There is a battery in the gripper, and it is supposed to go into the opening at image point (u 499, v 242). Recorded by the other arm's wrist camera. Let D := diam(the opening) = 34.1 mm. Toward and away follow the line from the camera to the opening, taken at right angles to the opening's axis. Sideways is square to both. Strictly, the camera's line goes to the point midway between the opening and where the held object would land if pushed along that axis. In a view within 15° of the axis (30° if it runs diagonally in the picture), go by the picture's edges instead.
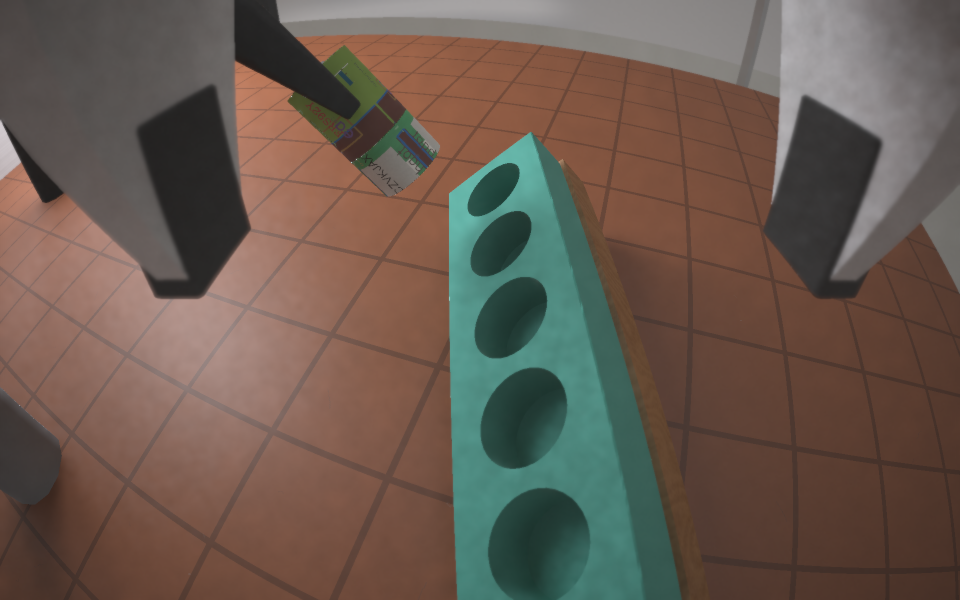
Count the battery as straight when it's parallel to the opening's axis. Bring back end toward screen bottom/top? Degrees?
Toward screen bottom, 5°
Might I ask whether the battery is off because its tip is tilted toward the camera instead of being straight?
Yes
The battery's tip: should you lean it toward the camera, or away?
away
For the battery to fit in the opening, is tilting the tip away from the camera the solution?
Yes
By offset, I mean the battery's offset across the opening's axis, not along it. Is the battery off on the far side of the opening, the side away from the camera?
Yes
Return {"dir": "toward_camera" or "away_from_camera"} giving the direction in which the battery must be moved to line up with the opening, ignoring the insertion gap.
{"dir": "toward_camera"}
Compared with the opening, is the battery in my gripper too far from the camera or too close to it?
It's too far from the camera.
